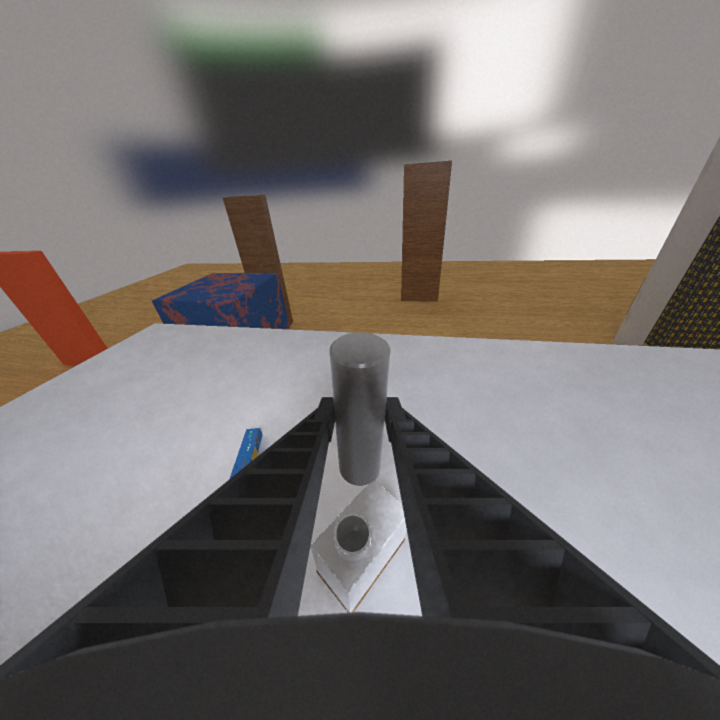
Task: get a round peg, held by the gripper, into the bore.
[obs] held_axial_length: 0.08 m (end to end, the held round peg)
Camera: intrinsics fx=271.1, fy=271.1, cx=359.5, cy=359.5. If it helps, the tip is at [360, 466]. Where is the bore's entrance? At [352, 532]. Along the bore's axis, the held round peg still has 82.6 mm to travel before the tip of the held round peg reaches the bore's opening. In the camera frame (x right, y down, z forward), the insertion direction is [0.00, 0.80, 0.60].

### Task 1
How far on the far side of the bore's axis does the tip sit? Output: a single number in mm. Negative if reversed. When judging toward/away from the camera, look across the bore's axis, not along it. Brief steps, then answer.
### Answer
Tip at [360, 466], bore at [352, 532]
Gap along the axis ≈ 82.6 mm
Pushed straight in, it lands at [360, 529]
Its miss has a component of 2.9 px away from the camera
Scale that way ≈ 1.52 px/mm
Offset = 2.9 / 1.52 = 1.9 mm
So: +1.9
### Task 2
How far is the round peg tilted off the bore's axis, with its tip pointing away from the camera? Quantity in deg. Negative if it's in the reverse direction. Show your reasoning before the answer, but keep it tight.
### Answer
If it were straight, the round peg would be seen about 31° from end-on
It's seen about 31° from end-on
Its rear end leans 31 - 31 = 0°
So: 0
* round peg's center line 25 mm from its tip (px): [360, 438]
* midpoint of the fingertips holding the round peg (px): [360, 406]
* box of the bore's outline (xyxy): [336, 515, 368, 551]
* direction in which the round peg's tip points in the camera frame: [0.00, 0.80, 0.60]
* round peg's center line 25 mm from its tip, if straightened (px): [360, 438]
